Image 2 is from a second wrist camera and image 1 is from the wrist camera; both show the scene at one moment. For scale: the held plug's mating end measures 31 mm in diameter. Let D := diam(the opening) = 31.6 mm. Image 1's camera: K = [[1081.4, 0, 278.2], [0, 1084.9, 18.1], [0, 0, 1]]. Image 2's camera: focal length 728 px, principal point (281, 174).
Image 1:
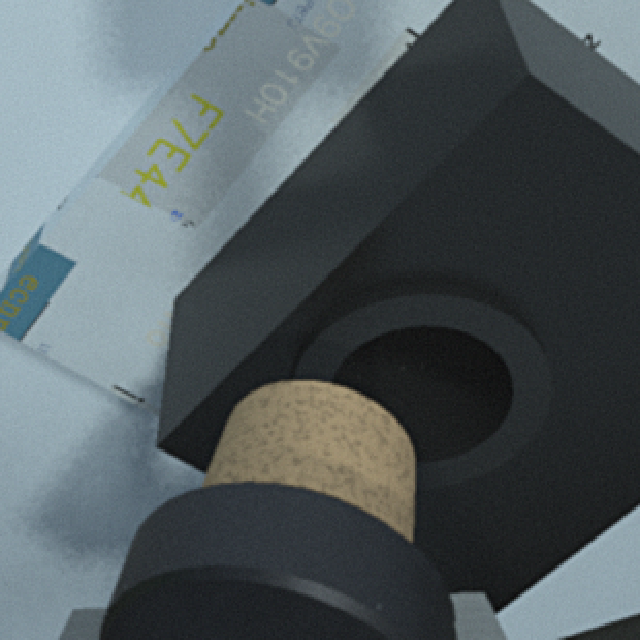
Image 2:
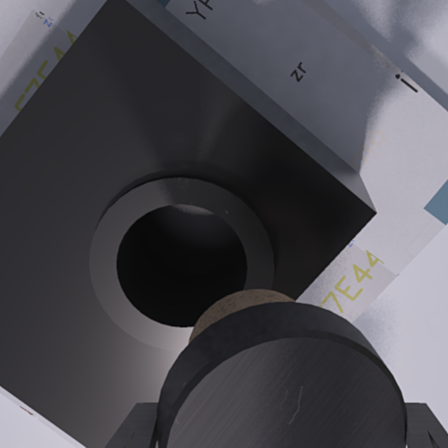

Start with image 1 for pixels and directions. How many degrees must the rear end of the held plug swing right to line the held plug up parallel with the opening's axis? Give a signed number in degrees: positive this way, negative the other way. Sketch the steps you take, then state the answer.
Leading end at (319, 452)
20 mm back along its center line: (293, 573)
If it were straight, that would be at (324, 574)
The difference has a component of 30.4 px left
At about 7.52 px/mm, that's 30.4 / 7.52 = 4.0 mm
Its rear end leans asin(4.0 / 20) = 12° that way, so its leading end points right
So: 12
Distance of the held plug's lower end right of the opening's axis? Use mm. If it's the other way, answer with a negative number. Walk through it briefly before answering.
Leading end at (319, 452), opening at (420, 397)
Gap along the axis ≈ 21.0 mm
Pushed straight in, it lands at (314, 351)
Its miss has a component of 100.9 px left
Scale that way ≈ 5.94 px/mm
Offset = 100.9 / 5.94 = 17.0 mm
So: -17.0
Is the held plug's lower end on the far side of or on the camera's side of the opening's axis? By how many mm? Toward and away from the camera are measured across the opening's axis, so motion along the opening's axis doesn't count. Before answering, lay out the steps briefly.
Image 1: leading end at (319, 452), opening at (420, 397)
Image 2: leading end at (252, 350), opening at (181, 267)
Let g be the gap along the axis, d the offset away from image 1's camera, and s the offset to the right in image 1
s ≈ -17.0 mm
In image 1 it looks 5.9 mm out along the axis: 0.72 g + 0.69 d + 0.04 s = 5.9
In image 2 it looks 12.0 mm out along the axis: 0.38 g - 0.85 d + 0.37 s = 12.0
Solving: g = 20.8 mm, d = -12.2 mm
So: 12.2 mm to the camera's side
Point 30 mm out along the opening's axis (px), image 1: (445, 553)
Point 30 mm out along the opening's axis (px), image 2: (162, 321)
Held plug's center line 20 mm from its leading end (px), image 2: (270, 399)
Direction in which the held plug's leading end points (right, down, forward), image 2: [-0.21, -0.23, 0.95]
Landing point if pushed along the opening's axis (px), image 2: (255, 310)
